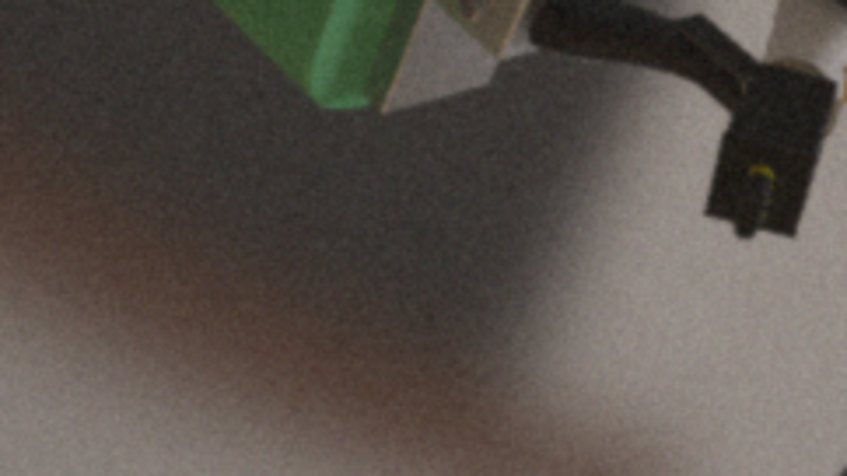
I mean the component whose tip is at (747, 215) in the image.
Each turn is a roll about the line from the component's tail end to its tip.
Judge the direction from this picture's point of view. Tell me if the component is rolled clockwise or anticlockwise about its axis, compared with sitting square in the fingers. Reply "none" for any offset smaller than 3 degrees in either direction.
Anticlockwise

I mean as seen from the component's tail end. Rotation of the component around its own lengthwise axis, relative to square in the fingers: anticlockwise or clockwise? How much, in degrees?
Clockwise, 13 degrees

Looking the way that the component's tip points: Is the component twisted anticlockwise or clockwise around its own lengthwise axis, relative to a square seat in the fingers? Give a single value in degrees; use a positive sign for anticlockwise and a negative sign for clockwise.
-13

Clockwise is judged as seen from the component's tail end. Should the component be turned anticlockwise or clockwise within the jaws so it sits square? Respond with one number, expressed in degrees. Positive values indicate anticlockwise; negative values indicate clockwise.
13
